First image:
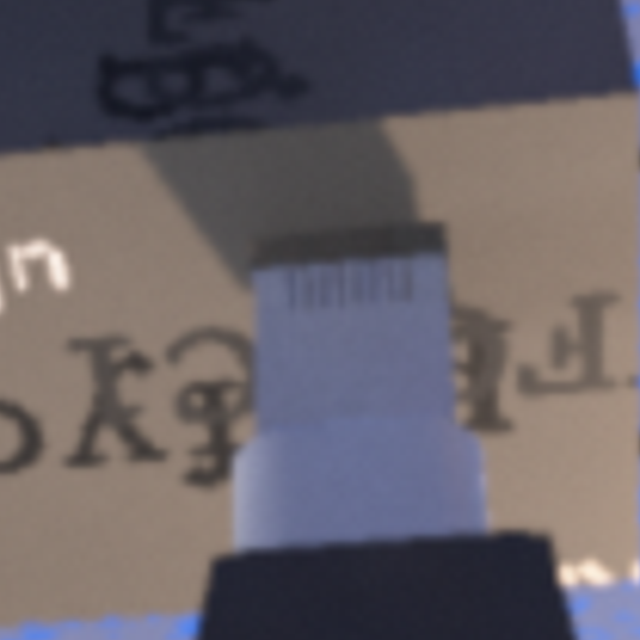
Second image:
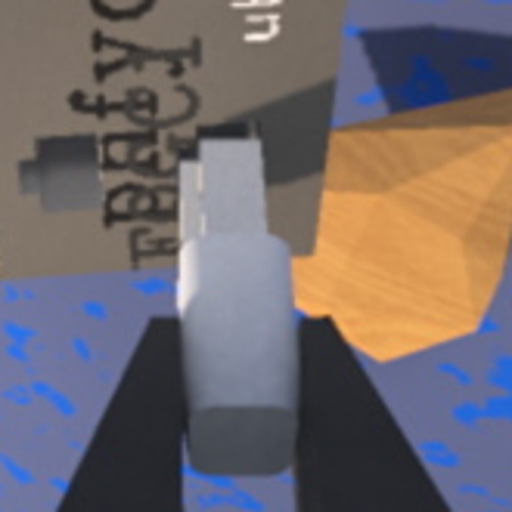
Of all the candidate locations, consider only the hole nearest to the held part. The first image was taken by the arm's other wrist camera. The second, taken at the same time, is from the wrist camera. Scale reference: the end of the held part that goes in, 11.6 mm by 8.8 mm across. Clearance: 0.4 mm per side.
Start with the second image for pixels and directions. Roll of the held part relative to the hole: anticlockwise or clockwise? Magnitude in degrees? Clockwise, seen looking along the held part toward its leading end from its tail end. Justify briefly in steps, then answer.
Across its leading end, its midline runs from (189,175) to (267,175)
Matched to the hole, that would run from (189,175) to (267,175)
So it's rolled about 0°
Answer: 0 degrees

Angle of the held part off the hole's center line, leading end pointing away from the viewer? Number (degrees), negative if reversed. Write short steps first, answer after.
If it were straight, the held part would be seen about 46° from end-on
It's seen about 45° from end-on
Its tail end leans 46 - 45 = 1° toward the viewer, so its leading end points away from the viewer
Answer: 1

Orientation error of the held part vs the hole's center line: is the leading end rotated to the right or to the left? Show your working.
Leading end at (228,175)
30 mm back along its center line: (239,388)
If it were straight, that would be at (266,389)
The difference has a component of 27.0 px to the left
At about 10.12 px/mm, that's 27.0 / 10.12 = 2.7 mm
Its tail end leans asin(2.7 / 30) = 5° that way, so its leading end points to the right
Answer: right
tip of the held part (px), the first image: (352,297)
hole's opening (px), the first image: (350,275)
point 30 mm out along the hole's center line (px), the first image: (367,632)
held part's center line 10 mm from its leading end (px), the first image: (357,417)
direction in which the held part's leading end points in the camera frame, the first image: [0.02, -0.77, 0.64]
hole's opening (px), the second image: (226,162)
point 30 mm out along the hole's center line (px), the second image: (264,372)
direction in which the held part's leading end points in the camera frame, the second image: [0.02, -0.77, 0.64]
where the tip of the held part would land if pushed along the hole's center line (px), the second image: (226,162)
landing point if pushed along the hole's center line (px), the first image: (351,276)
